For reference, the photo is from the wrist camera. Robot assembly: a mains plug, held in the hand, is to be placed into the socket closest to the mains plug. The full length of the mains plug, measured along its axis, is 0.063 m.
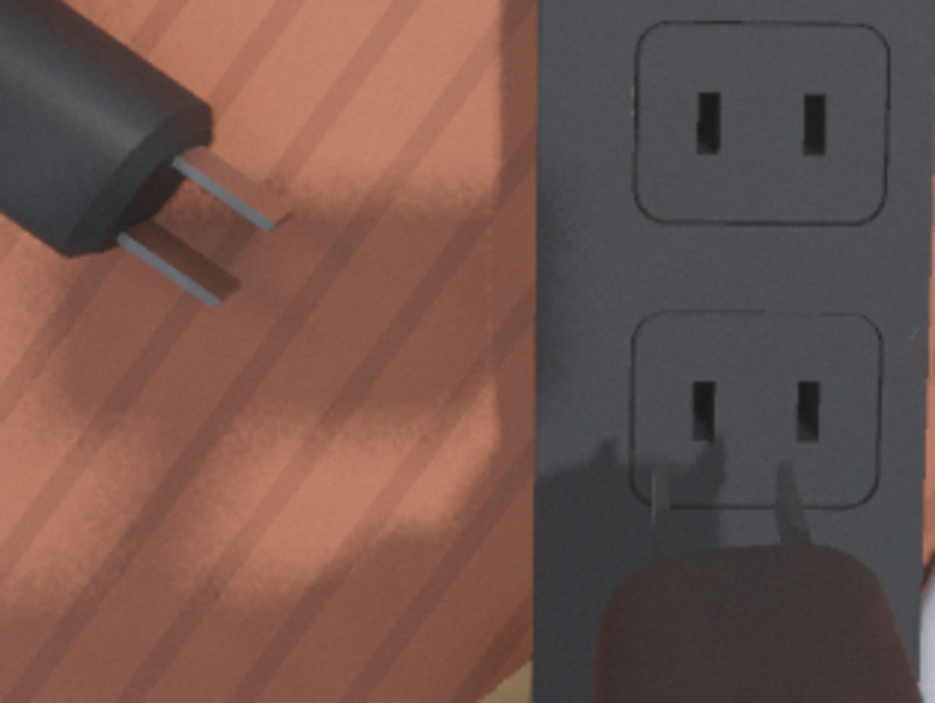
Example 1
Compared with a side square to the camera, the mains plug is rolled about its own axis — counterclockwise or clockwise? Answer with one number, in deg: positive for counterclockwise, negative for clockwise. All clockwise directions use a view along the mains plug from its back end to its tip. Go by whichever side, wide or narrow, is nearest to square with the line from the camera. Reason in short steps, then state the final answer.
Across its tip, its midline runs from (652, 491) to (788, 484)
Square to the camera, that would run from (653, 500) to (788, 475)
So it's rolled about 8° clockwise
=> -8
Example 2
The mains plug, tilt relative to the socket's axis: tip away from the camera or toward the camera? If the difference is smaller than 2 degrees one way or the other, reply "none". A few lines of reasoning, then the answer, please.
Tip at (721, 487)
20 mm back along its center line: (746, 660)
If it were straight, that would be at (732, 634)
The difference has a component of 29.2 px away from the camera
At about 11.79 px/mm, that's 29.2 / 11.79 = 2.5 mm
Its back end leans asin(2.5 / 20) = 7° that way, so its tip points toward the camera
=> Toward
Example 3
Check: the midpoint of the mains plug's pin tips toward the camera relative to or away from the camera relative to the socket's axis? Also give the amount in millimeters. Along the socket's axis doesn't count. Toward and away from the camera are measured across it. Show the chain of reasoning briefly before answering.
Tip at (721, 487), socket at (756, 411)
Gap along the axis ≈ 16.0 mm
Pushed straight in, it lands at (715, 408)
Its miss has a component of 7.8 px toward the camera
Scale that way ≈ 8.05 px/mm
Offset = 7.8 / 8.05 = 1.0 mm
=> Toward, 1.0 mm
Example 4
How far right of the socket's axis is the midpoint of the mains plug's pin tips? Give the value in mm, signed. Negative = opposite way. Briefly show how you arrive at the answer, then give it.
Tip at (721, 487), socket at (756, 411)
Gap along the axis ≈ 16.0 mm
Pushed straight in, it lands at (715, 408)
Its miss has a component of 40.3 px left
Scale that way ≈ 8.25 px/mm
Offset = 40.3 / 8.25 = 4.9 mm
=> -4.9
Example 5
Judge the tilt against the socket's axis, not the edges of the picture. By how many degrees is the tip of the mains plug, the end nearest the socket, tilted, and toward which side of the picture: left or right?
3° to the left
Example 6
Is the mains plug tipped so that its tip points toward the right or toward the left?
Its tip points toward the left.
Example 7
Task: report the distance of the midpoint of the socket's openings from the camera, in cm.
12.2 cm
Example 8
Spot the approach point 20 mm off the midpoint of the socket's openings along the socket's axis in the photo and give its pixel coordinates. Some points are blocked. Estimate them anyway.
(772, 514)
